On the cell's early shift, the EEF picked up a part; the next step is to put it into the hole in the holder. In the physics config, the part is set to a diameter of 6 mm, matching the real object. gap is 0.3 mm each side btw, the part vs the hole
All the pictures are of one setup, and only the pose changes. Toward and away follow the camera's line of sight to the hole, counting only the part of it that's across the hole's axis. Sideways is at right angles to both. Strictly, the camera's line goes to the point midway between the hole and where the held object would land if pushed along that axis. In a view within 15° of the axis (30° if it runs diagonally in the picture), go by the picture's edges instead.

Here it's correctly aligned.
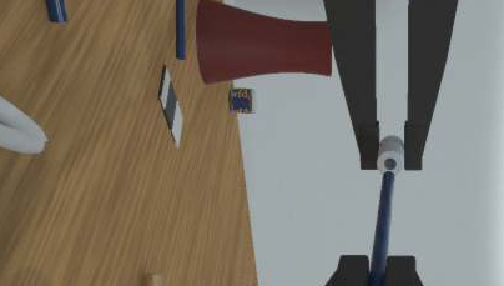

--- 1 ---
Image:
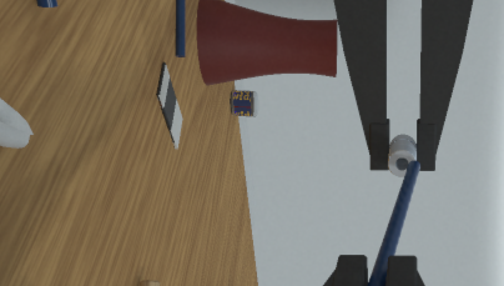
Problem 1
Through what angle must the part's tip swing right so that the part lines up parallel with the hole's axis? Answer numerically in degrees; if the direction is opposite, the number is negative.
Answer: -7

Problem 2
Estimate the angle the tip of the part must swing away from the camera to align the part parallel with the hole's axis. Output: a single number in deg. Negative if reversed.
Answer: 5

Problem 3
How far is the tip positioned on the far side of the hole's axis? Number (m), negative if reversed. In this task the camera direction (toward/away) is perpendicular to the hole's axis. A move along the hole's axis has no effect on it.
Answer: -0.0002

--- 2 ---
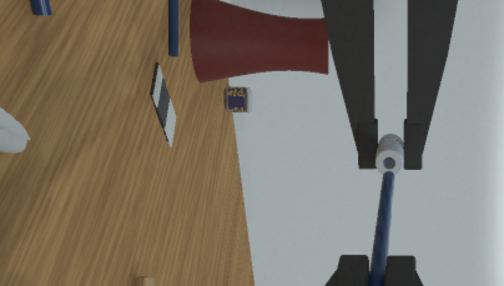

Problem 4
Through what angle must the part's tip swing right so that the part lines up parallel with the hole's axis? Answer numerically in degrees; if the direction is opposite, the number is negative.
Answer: 0

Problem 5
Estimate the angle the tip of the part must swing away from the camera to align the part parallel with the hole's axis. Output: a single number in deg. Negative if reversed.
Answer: 0

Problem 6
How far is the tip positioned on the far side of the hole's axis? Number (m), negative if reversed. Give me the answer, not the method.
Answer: 0.0034

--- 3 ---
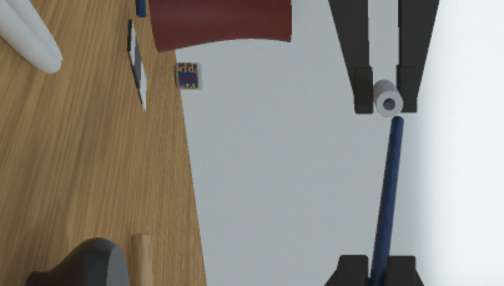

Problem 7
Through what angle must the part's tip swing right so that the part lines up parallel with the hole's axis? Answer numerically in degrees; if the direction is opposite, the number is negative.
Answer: -17

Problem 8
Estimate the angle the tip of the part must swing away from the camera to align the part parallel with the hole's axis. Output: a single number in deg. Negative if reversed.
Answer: 13

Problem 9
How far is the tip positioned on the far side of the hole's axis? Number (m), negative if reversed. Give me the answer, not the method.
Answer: -0.0011

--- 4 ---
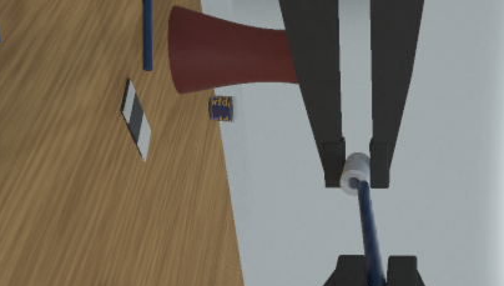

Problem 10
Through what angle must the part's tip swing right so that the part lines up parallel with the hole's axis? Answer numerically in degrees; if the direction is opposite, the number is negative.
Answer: 6

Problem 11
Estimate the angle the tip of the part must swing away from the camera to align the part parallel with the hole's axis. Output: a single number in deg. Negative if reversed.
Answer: -5

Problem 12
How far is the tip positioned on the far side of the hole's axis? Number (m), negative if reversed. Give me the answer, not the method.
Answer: -0.0018

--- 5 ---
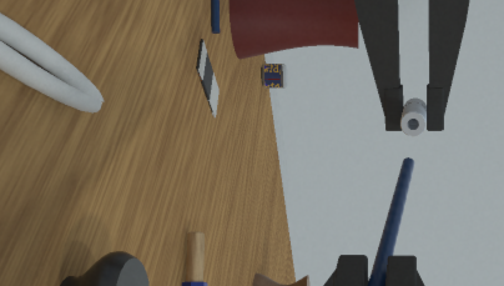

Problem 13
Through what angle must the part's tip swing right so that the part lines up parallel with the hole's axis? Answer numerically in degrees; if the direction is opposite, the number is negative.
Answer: -3

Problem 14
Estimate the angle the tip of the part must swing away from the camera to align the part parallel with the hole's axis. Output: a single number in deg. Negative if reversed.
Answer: 3

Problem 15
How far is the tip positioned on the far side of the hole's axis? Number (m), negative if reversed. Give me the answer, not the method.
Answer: 0.0047

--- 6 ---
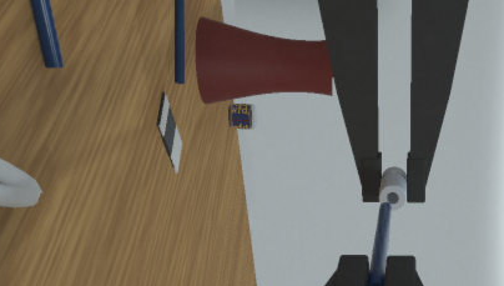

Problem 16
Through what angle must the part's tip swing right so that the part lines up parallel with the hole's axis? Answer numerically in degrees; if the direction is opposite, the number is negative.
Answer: 0

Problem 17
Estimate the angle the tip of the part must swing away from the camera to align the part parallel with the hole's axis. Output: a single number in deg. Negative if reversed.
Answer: -10

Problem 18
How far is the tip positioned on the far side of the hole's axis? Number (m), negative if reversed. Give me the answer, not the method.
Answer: 0.0026
